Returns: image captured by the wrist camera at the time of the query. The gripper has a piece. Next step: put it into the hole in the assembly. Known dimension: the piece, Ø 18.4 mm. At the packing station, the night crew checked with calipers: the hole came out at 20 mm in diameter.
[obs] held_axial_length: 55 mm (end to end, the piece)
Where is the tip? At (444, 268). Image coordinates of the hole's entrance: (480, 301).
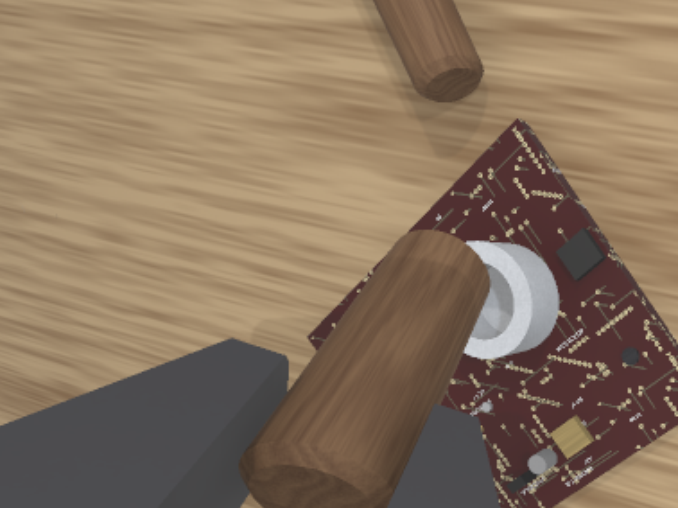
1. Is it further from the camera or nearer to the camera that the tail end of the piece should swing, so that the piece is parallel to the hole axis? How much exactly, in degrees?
Further, 14 degrees
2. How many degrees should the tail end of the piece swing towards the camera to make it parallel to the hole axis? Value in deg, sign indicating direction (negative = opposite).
-14
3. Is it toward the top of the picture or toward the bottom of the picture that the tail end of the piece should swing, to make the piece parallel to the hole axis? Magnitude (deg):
Up, 32 degrees
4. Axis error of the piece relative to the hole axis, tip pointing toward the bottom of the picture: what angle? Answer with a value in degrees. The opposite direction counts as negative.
-32
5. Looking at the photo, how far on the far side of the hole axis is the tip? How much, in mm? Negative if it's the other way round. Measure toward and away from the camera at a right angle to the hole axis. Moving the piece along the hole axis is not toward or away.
-16.1
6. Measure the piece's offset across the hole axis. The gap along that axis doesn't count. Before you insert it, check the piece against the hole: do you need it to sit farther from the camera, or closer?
Farther
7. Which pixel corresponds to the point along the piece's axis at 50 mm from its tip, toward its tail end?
(331, 468)
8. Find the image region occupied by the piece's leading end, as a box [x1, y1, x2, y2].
[405, 234, 482, 299]
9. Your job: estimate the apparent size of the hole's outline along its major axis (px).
79 px
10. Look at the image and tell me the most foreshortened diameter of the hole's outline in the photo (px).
65 px
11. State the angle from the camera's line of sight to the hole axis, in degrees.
35 degrees
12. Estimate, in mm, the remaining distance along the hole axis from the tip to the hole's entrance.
33.2 mm
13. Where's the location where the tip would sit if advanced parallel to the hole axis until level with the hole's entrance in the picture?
(532, 269)
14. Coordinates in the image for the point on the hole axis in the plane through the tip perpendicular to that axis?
(382, 309)
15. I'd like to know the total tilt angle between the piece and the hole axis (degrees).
34 degrees
